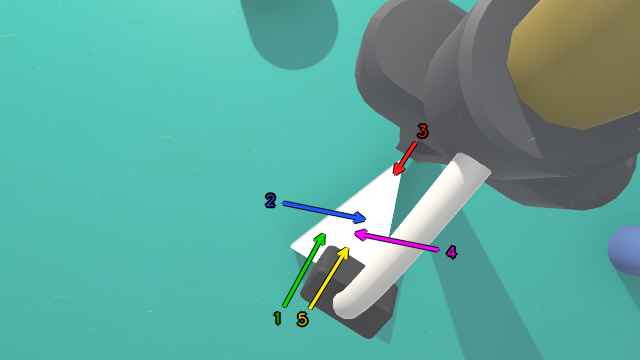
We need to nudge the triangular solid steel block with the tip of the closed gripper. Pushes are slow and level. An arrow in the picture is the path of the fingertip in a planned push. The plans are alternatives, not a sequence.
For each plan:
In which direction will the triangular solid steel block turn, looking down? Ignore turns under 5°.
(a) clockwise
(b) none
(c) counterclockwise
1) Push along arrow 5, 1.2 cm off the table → b
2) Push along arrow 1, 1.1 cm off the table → a
